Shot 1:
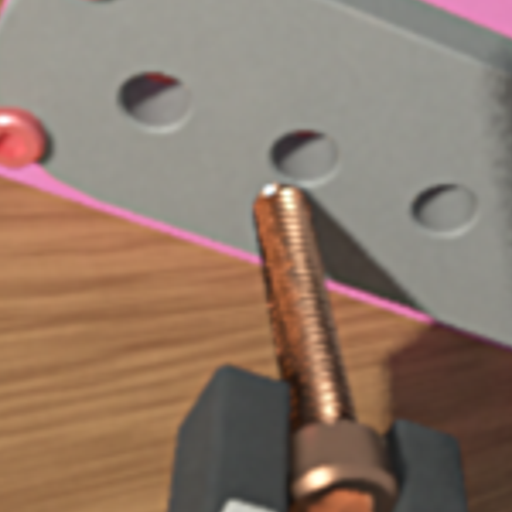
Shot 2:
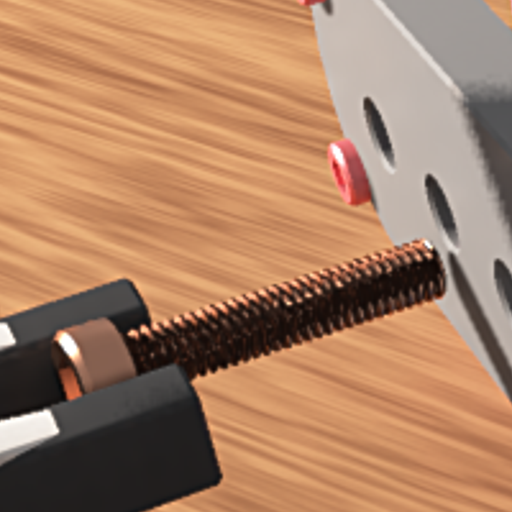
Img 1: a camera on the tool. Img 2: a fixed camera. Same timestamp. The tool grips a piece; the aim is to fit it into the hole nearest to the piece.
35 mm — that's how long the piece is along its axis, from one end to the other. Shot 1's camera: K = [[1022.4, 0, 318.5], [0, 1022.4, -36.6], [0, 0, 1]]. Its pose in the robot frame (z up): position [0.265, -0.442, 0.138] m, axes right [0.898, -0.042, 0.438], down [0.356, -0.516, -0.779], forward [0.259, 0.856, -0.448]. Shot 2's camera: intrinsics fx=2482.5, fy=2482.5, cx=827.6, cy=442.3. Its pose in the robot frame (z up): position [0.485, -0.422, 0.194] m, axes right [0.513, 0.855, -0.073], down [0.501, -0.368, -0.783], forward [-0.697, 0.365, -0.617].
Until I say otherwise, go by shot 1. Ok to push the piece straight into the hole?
No. Tilt the piece's rear end 9.3 degrees left and 2.7 degrees away from the camera, pivoting on its tip. Shift the piece 2.5 mm right and 4.8 mm toward the camera. Then push it straight in.
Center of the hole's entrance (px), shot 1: x=304, y=158
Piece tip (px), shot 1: x=279, y=205
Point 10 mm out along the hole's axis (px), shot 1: x=303, y=228
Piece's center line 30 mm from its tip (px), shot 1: x=329, y=457
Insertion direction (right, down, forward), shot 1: [0.00, -0.50, 0.87]
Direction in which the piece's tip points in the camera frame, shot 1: [-0.16, -0.46, 0.87]
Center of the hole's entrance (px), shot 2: x=442, y=214
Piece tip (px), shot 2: x=432, y=267
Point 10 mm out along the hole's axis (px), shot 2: x=338, y=249
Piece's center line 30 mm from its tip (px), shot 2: x=124, y=367
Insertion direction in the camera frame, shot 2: [0.88, -0.34, 0.33]
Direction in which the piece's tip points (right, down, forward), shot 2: [0.81, -0.32, 0.49]
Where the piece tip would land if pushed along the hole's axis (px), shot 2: x=450, y=261
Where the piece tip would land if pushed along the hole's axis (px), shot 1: x=280, y=193

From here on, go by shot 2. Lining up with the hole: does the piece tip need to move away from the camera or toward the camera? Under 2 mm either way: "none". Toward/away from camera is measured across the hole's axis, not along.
Toward
